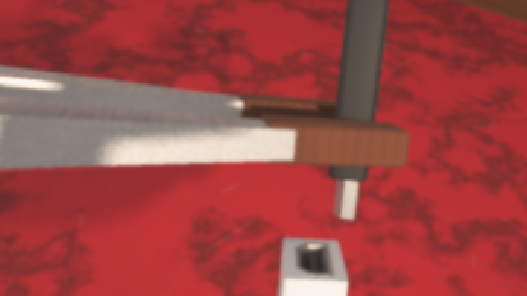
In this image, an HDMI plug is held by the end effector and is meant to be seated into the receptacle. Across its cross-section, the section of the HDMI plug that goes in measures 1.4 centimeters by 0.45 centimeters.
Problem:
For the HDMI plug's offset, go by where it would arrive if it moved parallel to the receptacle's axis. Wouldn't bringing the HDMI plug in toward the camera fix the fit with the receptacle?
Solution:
Yes
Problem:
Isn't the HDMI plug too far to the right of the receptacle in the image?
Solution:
Yes
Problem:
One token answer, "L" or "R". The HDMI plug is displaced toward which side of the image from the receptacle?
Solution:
R
